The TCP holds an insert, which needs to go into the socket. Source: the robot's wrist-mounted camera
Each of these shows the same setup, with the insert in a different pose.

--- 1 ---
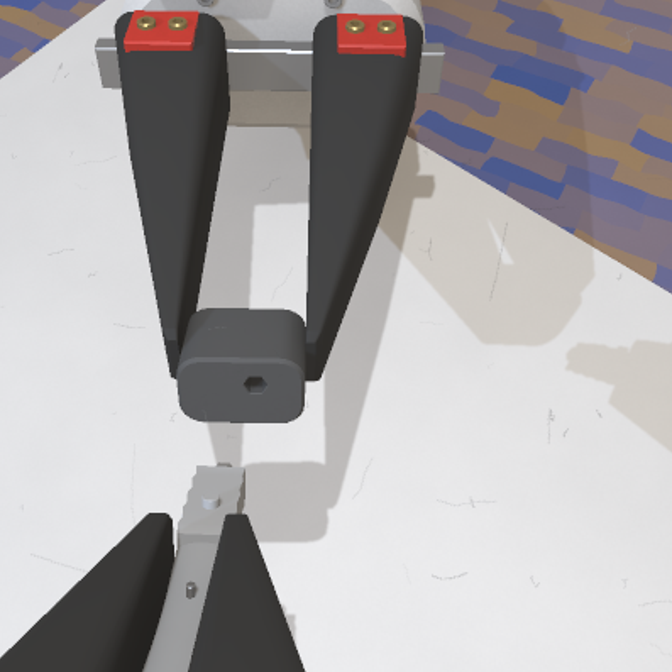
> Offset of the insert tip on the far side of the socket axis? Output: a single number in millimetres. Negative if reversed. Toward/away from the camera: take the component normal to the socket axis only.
1
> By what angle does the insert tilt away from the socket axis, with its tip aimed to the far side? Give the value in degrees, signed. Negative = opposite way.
17
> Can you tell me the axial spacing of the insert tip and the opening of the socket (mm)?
21 mm

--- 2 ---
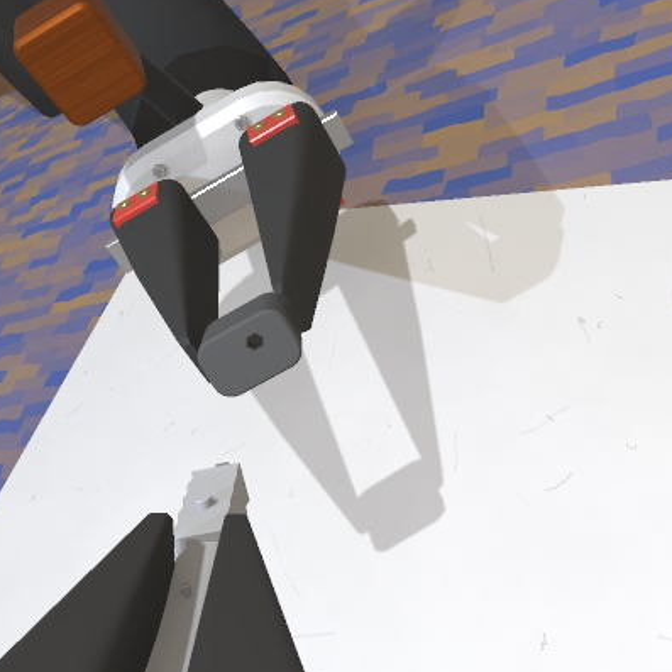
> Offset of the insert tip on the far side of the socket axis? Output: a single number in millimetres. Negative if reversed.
2
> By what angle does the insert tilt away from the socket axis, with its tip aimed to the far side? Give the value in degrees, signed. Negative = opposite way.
-1
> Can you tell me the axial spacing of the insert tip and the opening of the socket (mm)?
61 mm

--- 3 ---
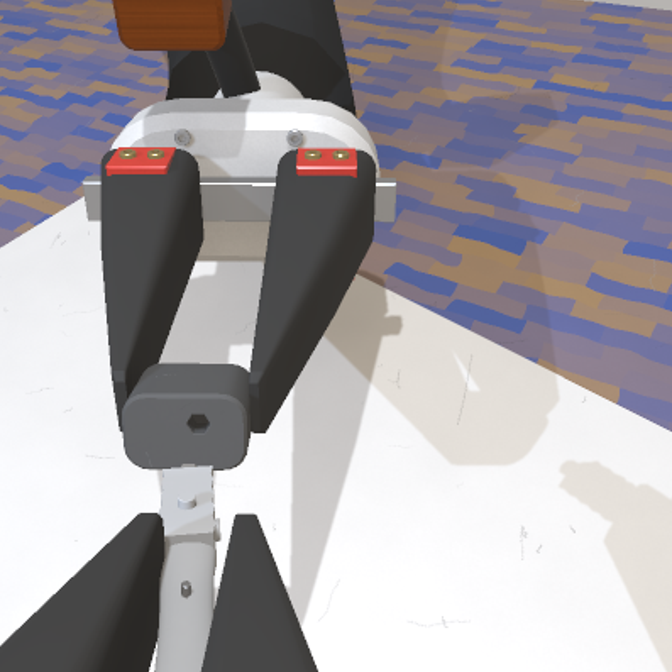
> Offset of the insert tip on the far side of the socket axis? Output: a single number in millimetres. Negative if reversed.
-2
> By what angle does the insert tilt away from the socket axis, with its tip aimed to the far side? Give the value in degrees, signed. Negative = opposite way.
3
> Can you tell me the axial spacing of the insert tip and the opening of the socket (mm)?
21 mm

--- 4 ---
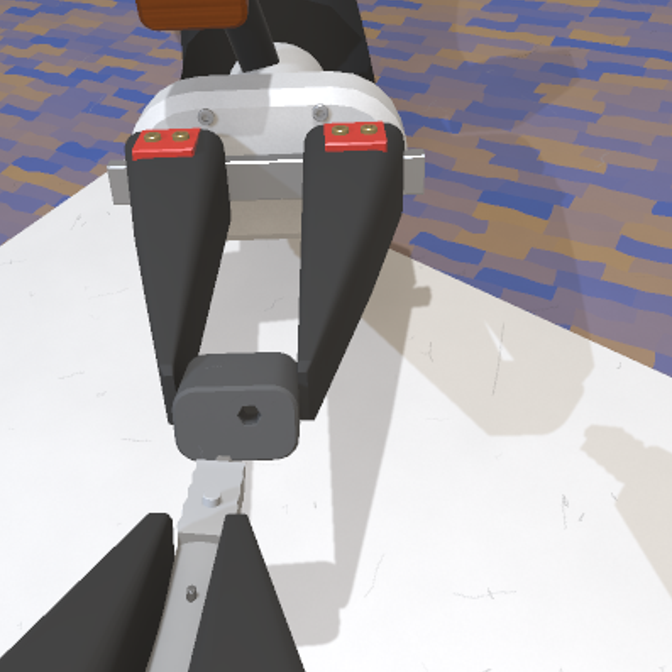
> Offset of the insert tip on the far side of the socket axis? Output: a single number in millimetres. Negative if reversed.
-2
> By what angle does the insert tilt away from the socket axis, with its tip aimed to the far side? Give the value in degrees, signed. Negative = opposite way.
0
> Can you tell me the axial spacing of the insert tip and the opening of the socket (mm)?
21 mm

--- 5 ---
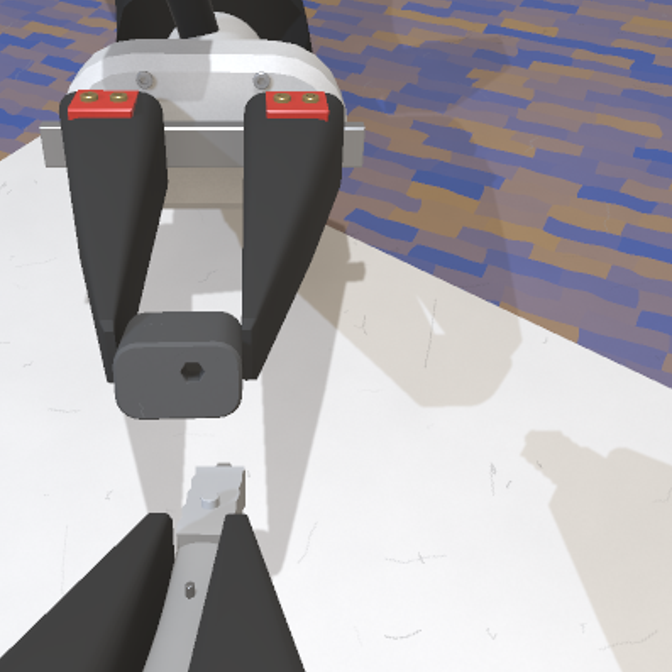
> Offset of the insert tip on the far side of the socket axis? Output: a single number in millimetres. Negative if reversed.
6
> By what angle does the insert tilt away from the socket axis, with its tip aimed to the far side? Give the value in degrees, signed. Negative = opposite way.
3
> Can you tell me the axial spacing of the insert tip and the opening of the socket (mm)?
23 mm

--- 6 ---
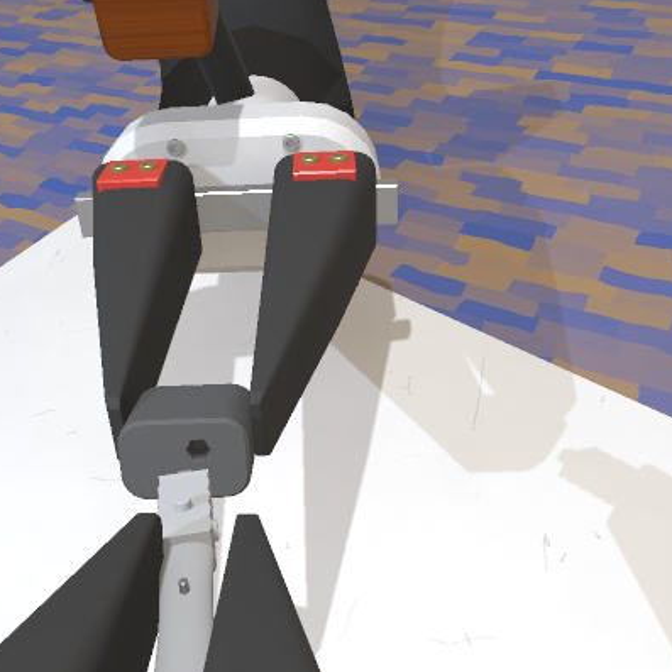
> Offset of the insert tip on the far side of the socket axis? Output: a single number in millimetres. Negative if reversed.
-2
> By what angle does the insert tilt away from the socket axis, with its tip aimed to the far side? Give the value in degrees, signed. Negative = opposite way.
6
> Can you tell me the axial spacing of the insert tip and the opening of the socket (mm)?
13 mm

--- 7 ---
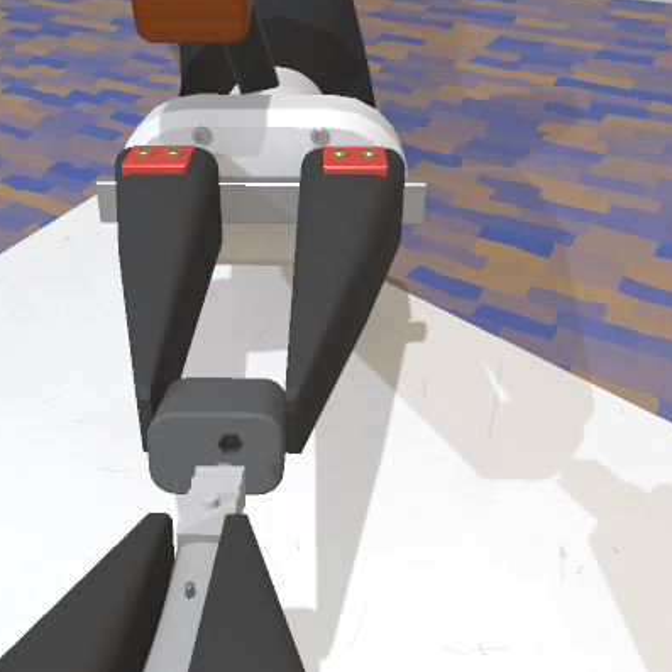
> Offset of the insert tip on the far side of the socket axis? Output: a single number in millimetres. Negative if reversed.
0
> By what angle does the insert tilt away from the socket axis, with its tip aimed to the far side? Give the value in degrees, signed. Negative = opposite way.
0
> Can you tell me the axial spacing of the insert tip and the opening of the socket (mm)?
9 mm

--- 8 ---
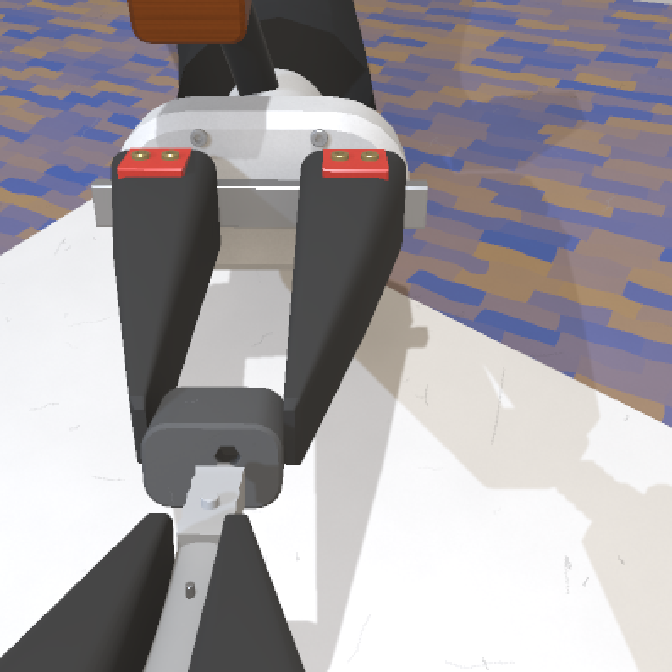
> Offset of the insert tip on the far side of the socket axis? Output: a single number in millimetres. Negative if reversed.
0
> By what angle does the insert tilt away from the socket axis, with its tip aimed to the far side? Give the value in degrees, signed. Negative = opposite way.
0
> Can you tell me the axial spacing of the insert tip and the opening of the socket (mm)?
5 mm
